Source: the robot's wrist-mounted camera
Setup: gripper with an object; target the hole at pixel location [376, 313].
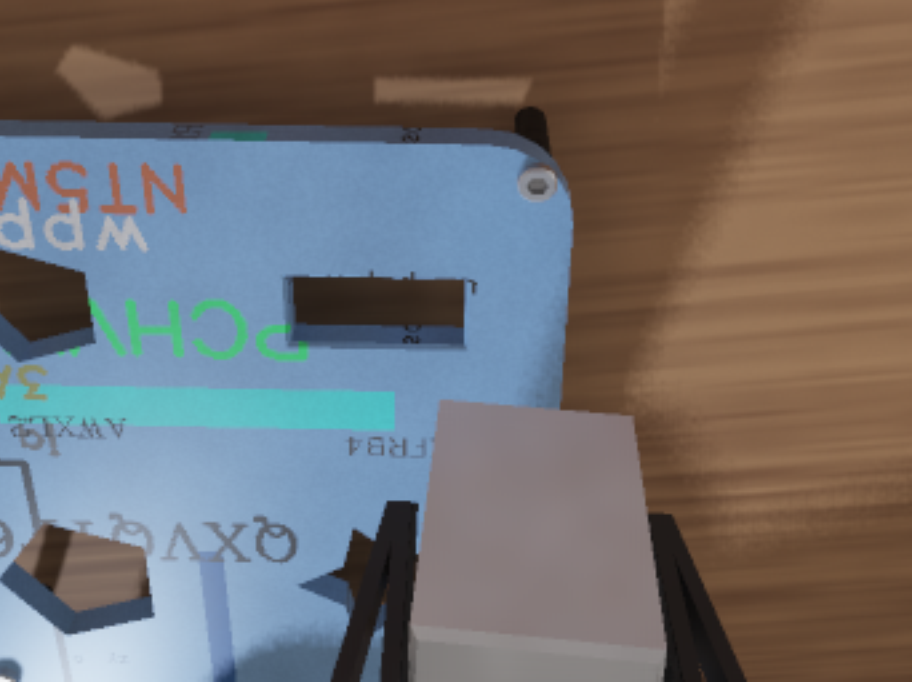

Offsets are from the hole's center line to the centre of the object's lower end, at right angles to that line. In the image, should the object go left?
Yes
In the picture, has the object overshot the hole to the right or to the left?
It has overshot to the right.
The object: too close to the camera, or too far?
Too far
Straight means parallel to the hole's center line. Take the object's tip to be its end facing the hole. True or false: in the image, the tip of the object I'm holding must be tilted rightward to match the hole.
False
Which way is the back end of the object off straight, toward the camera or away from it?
Toward the camera, by 6.5°.
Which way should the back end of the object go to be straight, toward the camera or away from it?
Away from the camera, by 6.5°.
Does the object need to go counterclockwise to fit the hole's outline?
Yes
